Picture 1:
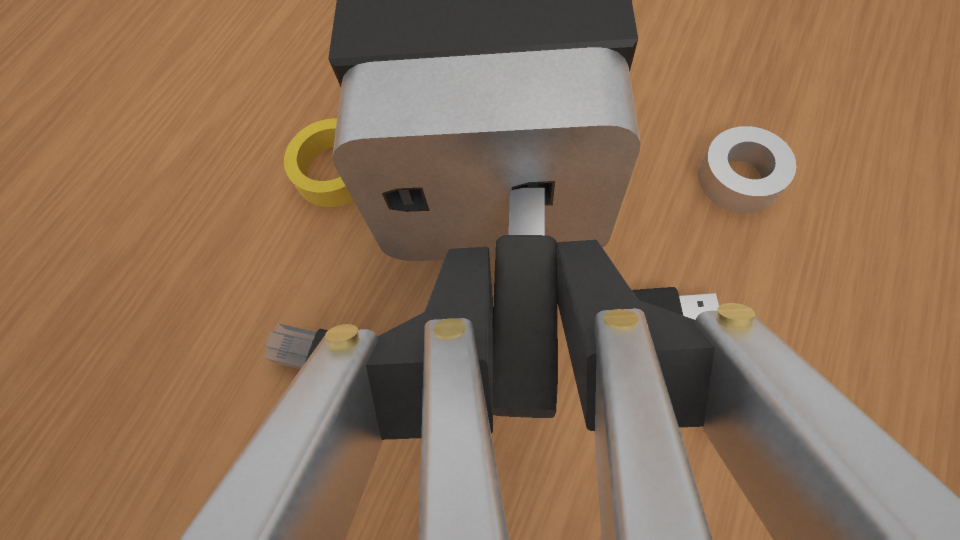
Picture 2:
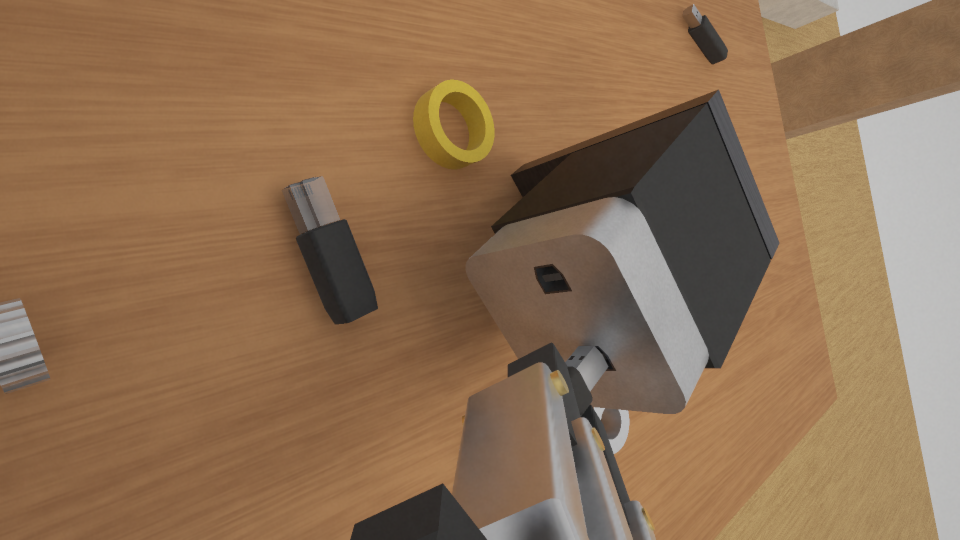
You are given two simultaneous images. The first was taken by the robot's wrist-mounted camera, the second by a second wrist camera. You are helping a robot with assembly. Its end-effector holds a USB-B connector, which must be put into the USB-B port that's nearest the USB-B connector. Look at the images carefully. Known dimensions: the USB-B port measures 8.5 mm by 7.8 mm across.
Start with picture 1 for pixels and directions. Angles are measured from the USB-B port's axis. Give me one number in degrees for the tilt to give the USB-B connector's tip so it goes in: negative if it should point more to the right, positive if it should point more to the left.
+3°
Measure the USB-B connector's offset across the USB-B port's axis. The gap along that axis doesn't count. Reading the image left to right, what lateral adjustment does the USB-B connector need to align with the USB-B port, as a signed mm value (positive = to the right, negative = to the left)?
+1 mm
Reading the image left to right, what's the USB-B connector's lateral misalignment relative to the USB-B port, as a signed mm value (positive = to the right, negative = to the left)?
-1 mm
